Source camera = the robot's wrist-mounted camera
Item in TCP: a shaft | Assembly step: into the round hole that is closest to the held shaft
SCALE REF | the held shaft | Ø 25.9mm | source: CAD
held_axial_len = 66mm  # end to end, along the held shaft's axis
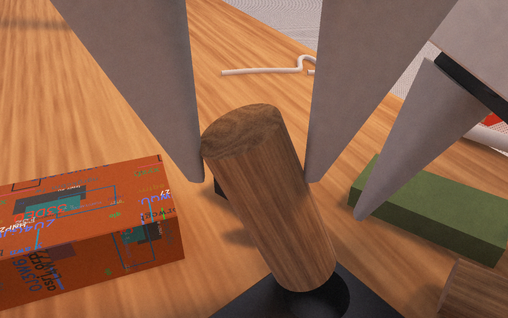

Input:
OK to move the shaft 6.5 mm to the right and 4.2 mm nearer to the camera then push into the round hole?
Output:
No. Tilt the shaft's top 20 degrees to the right and 7 degrees further from the camera, pivoting on its leading end. Then make that move, and guide it straight in.
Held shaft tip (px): [303, 261]
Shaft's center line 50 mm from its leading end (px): [258, 170]
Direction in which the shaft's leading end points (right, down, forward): [0.36, 0.74, 0.57]
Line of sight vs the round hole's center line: 34 degrees
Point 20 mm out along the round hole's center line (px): [321, 260]
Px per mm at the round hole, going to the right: 2.6
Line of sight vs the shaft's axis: 37 degrees
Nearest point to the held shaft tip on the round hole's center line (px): [319, 273]
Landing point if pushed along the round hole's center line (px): [301, 279]
